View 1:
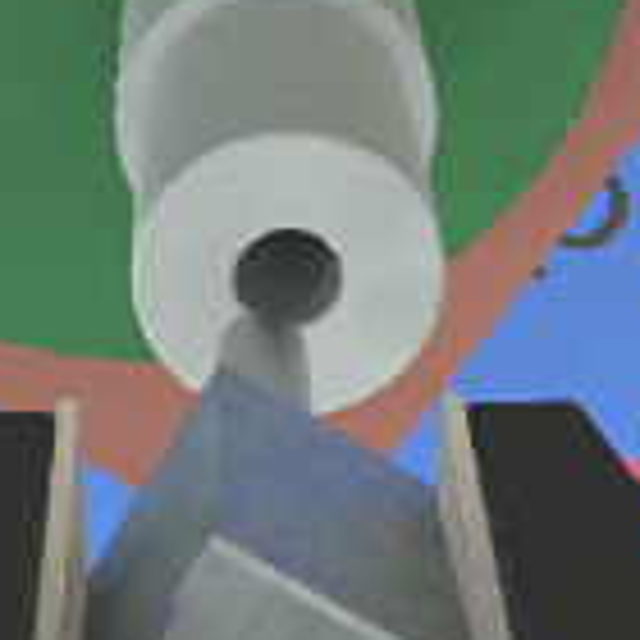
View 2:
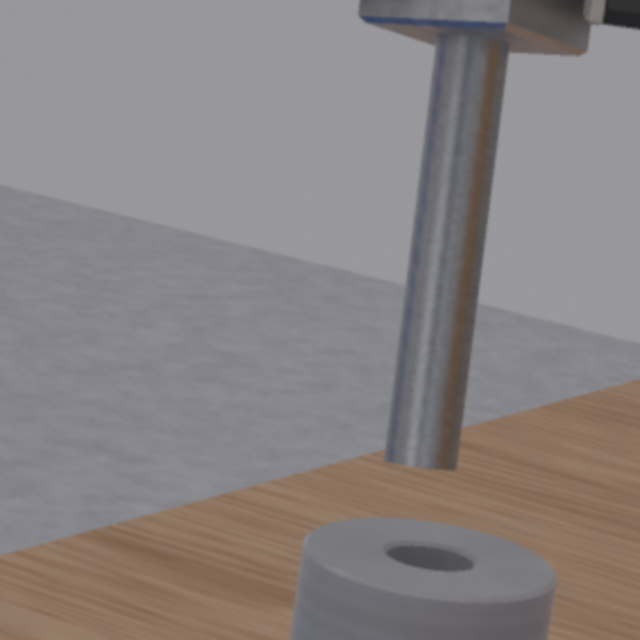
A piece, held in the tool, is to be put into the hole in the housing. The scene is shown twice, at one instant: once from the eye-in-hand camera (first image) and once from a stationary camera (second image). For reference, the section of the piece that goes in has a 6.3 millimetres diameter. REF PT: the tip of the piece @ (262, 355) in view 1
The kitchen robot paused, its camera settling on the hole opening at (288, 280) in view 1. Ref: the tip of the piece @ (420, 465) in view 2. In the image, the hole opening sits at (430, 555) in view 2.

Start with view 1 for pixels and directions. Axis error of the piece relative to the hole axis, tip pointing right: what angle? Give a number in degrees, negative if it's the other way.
0
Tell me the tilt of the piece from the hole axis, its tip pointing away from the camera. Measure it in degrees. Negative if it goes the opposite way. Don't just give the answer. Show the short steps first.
If it were straight, the piece would be seen about 27° from end-on
It's seen about 16° from end-on
Its tail end leans 27 - 16 = 11° towards the camera, so its tip points away from the camera
Final answer: 11
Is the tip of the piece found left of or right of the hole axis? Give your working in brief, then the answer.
Tip at (262, 355), hole at (288, 280)
Gap along the axis ≈ 8.3 mm
Pushed straight in, it lands at (259, 303)
Its miss has a component of 30.9 px left
Scale that way ≈ 14.03 px/mm
Offset = 30.9 / 14.03 = 2.2 mm
Final answer: left
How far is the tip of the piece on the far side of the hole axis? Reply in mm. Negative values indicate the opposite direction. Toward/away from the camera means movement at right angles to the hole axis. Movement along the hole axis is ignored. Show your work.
View 1: tip at (262, 355), hole at (288, 280)
View 2: tip at (420, 465), hole at (430, 555)
Let g be the gap along the axis, d the offset away from view 1's camera, and s the offset to the right in view 1
s ≈ -2.2 mm
In view 1 it looks 5.0 mm out along the axis: 0.43 g + 0.9 d + 0.01 s = 5.0
In view 2 it looks 7.5 mm out along the axis: 0.96 g - 0.28 d + 0.03 s = 7.5
Solving: g = 8.3 mm, d = 1.6 mm
Final answer: 1.6
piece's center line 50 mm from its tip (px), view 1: (267, 627)
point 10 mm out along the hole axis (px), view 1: (293, 343)
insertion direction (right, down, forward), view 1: [-0.03, -0.41, 0.91]
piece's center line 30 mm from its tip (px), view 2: (463, 116)
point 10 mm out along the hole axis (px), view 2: (447, 445)
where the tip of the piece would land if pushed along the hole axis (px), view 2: (406, 558)
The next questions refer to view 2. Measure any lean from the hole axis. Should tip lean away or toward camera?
away
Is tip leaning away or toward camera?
toward
